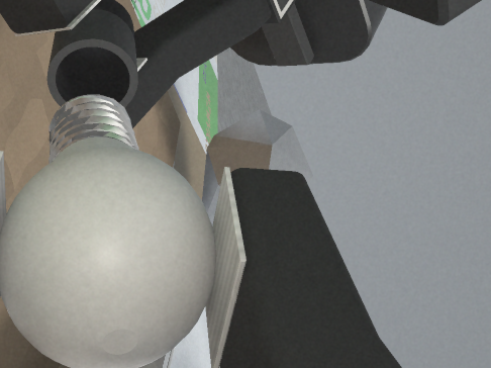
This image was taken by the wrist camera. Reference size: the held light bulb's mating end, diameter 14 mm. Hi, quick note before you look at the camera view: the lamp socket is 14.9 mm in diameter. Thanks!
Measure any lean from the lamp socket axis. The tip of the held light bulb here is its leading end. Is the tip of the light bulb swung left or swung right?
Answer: It's swung left.

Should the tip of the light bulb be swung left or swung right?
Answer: It should be swung right.

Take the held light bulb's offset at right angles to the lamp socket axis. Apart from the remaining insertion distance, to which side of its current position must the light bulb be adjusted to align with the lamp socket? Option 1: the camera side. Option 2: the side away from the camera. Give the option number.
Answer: 2

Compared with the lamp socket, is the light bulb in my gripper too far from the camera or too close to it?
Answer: It's too close to the camera.

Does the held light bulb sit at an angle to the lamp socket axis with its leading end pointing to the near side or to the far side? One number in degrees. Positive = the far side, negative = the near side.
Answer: 3

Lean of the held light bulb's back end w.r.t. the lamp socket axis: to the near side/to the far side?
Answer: Near side

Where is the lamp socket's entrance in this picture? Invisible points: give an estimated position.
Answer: (92, 80)

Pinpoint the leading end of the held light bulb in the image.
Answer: (90, 129)

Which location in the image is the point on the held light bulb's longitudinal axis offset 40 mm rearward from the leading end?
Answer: (116, 316)

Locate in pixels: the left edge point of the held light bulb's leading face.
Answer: (49, 129)

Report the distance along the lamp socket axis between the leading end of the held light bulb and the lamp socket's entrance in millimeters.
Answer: 21.9 mm

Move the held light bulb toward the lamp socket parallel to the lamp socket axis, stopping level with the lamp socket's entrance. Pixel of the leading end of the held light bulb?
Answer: (93, 68)

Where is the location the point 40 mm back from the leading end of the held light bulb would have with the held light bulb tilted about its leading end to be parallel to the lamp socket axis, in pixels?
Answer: (80, 331)

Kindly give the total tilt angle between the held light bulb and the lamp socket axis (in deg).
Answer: 6°
